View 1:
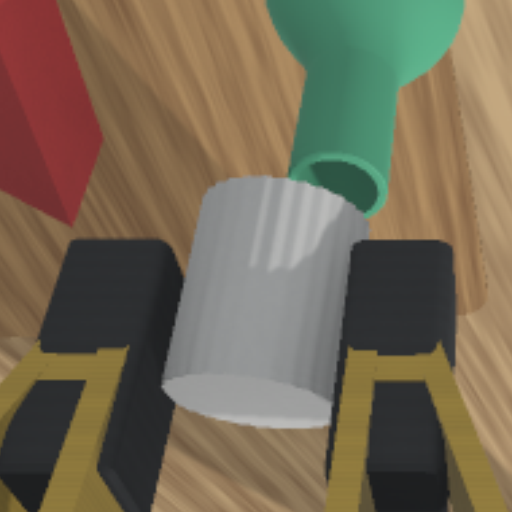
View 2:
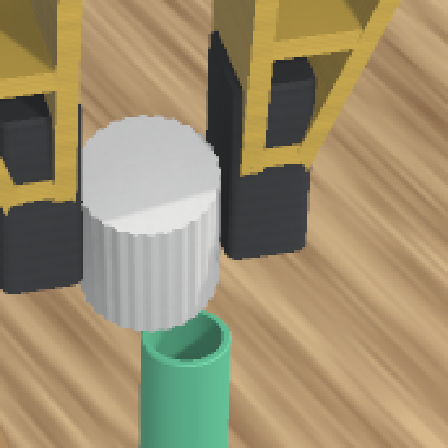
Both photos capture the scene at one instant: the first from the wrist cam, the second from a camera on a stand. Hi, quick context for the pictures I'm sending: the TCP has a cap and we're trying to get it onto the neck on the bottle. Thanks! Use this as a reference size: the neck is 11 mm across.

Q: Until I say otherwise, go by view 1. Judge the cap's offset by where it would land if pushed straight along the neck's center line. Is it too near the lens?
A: Yes
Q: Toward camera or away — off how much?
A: 2.6 mm toward the camera.
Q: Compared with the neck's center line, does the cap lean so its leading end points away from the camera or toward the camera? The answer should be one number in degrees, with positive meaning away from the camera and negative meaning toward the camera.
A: -16.3
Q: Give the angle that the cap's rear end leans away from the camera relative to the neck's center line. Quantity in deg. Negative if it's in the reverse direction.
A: 16.3
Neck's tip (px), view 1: (336, 190)
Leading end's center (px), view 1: (287, 217)
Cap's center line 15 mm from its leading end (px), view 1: (262, 354)
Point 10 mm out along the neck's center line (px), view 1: (326, 258)
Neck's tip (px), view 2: (185, 335)
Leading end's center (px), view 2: (148, 272)
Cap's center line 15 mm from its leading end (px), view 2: (147, 200)
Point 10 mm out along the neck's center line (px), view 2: (187, 272)
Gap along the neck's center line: 0.76 cm
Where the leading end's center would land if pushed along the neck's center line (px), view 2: (148, 321)
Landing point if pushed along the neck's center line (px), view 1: (296, 165)
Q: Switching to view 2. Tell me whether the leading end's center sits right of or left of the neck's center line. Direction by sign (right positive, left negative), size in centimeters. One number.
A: -0.46
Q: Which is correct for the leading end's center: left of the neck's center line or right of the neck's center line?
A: Left
